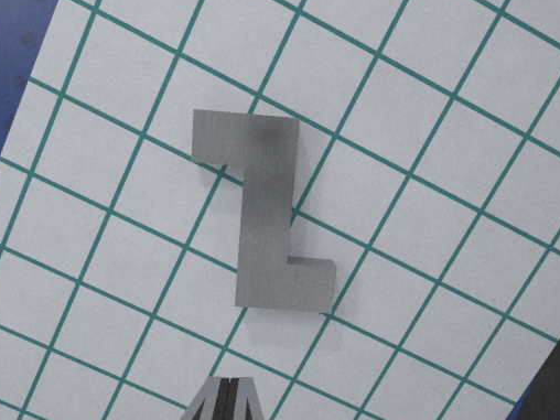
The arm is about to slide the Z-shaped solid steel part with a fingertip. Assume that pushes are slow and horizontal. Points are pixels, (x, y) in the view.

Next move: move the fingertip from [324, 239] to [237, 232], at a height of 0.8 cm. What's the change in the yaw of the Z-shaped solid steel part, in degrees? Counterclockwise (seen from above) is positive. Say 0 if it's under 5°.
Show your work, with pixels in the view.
In the view, it goes mostly left.
The center of mass is at [266, 213].
The push's line passes below the center of mass.
Pushing left, below the center of mass, turns it clockwise.
Answer: -19
